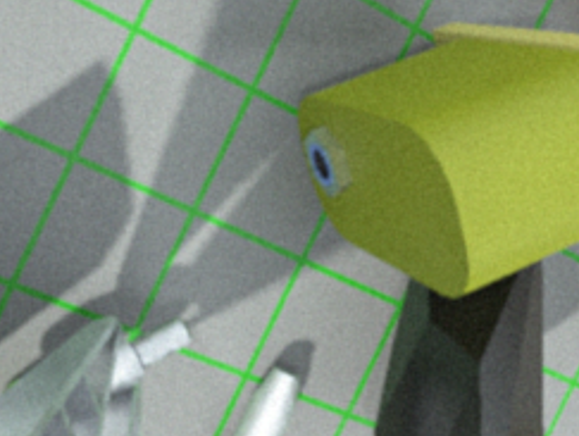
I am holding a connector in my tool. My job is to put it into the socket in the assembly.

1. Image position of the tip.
x=185, y=328
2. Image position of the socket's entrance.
x=321, y=164
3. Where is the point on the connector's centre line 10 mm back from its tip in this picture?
x=137, y=355
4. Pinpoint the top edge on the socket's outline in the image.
x=314, y=149
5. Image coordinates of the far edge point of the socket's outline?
x=316, y=167
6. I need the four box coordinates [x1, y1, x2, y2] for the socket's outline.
[313, 148, 329, 180]
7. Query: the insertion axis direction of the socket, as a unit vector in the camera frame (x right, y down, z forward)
[0.90, -0.35, 0.26]
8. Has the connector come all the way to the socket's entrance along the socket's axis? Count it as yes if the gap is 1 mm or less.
No
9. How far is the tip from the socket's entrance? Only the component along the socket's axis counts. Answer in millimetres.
32 mm
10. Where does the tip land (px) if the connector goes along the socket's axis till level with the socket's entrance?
x=340, y=262
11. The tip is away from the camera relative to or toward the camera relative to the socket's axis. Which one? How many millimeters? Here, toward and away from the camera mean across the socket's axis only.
Away, 11 mm
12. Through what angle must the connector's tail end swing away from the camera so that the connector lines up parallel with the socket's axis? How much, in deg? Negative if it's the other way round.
+5
